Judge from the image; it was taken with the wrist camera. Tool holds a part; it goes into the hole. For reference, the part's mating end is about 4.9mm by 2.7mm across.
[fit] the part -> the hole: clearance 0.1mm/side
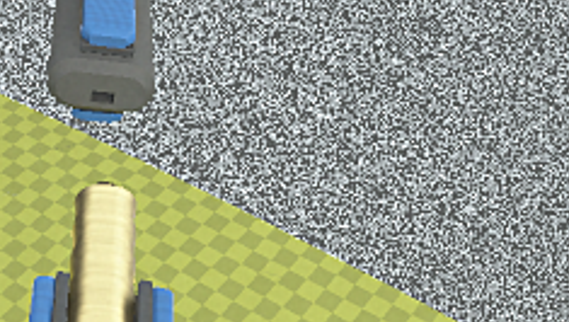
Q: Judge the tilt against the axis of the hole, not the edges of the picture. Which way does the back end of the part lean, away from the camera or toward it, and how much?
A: Toward the camera, 2 degrees.

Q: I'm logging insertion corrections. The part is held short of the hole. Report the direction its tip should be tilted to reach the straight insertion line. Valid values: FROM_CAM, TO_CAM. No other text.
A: TO_CAM

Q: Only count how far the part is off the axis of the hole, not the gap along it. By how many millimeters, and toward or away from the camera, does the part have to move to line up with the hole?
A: 2.9 mm toward the camera.

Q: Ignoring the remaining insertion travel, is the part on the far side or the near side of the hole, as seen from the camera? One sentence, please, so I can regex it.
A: It is on the far side.

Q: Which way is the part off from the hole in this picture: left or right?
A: right

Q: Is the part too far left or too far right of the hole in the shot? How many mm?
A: Right, 1.3 mm

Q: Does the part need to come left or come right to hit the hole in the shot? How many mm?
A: Left, 1.3 mm
